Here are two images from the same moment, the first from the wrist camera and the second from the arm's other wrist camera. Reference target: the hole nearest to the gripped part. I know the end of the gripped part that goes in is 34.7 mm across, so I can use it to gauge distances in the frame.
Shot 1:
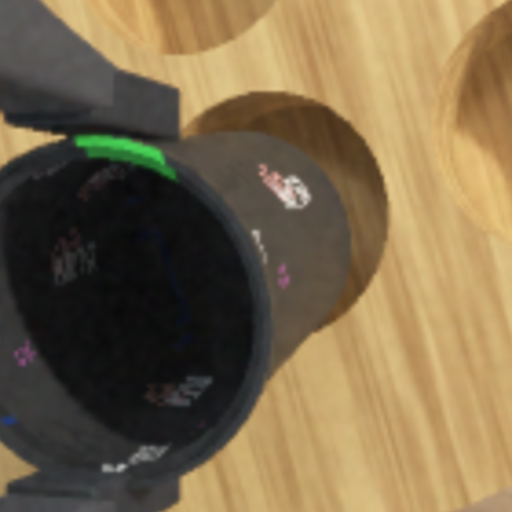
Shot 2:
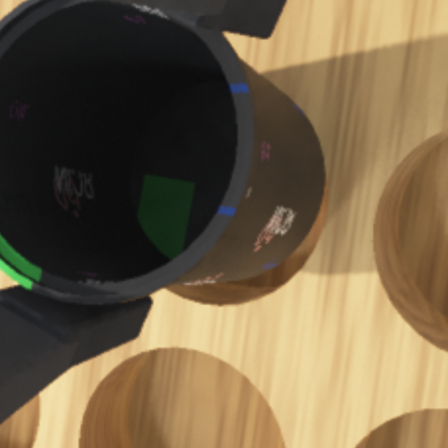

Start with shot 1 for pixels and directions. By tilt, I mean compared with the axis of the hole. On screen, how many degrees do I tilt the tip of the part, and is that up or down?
8°, down
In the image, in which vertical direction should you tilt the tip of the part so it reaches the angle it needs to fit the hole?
Down
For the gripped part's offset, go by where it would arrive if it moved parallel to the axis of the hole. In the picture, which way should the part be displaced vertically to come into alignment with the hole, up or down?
Up
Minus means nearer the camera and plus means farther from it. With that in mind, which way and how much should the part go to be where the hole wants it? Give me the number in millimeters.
-1.7 mm
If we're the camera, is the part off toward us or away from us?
away from us
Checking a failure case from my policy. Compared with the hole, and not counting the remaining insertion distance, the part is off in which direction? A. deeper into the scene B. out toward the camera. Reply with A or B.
A
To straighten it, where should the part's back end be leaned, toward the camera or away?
It should be leaned away from the camera.
